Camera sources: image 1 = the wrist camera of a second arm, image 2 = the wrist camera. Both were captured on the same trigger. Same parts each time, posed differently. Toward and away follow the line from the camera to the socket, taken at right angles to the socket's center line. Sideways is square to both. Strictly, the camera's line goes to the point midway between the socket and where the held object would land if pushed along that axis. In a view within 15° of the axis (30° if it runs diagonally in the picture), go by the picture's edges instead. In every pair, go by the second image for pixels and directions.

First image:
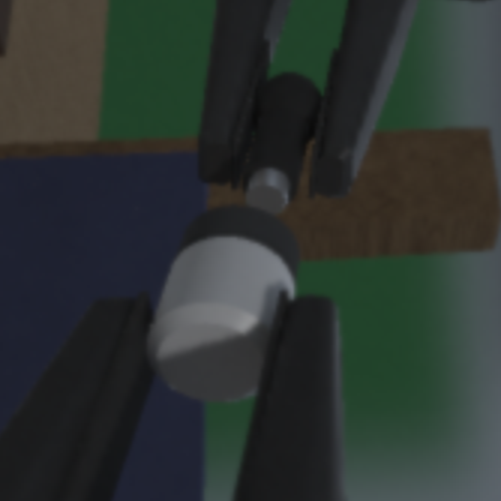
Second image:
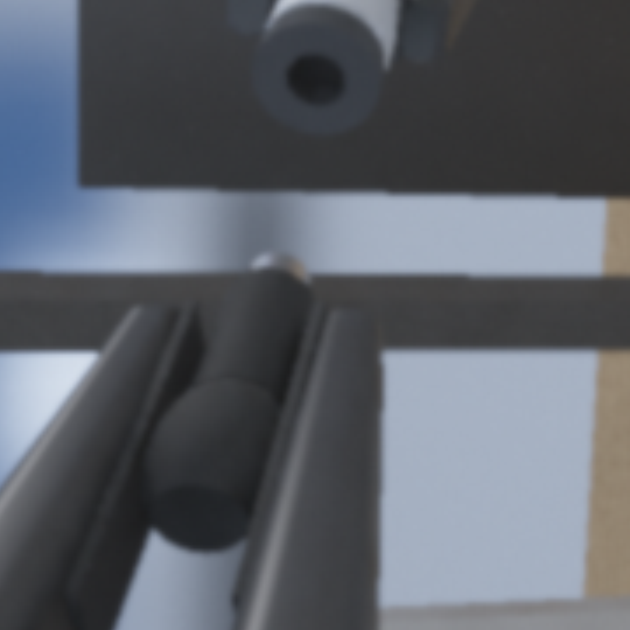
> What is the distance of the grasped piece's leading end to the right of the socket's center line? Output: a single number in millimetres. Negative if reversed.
4

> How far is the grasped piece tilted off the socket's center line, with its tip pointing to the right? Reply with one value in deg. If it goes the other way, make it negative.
0

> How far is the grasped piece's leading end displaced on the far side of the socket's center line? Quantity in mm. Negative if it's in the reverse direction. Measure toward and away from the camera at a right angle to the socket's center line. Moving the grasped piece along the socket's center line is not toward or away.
10

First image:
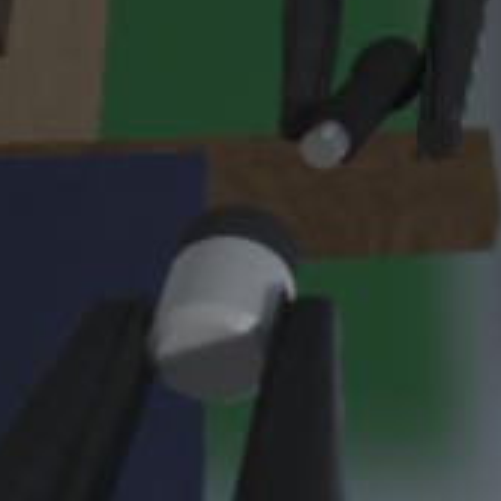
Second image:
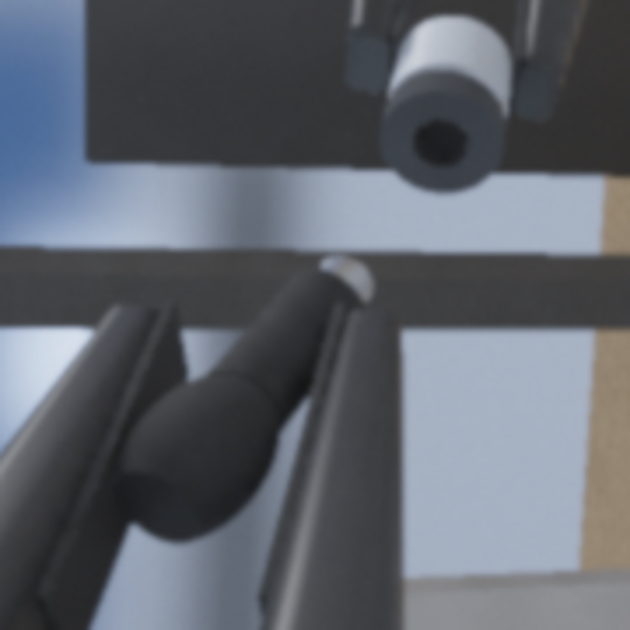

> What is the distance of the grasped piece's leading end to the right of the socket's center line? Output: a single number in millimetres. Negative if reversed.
-8

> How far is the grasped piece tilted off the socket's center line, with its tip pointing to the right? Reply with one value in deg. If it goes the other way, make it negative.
19

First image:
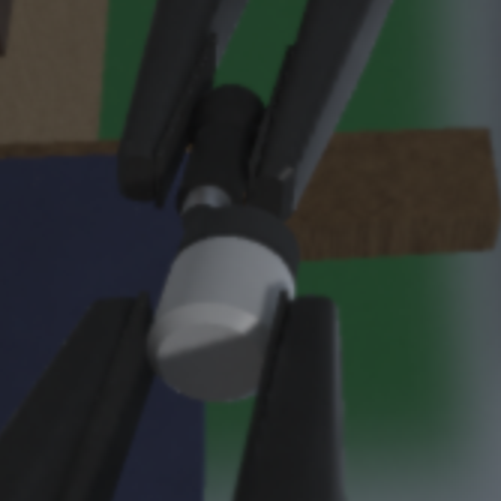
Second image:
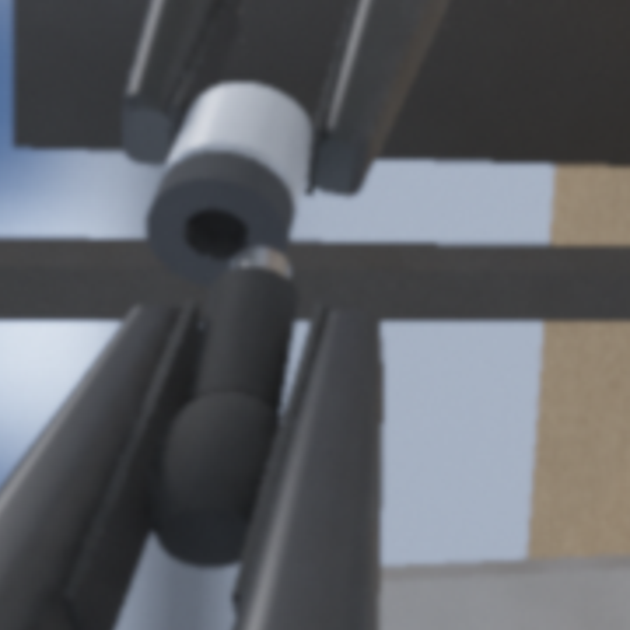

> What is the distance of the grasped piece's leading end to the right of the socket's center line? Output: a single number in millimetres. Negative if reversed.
6

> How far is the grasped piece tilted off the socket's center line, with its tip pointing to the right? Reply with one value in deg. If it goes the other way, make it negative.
-4
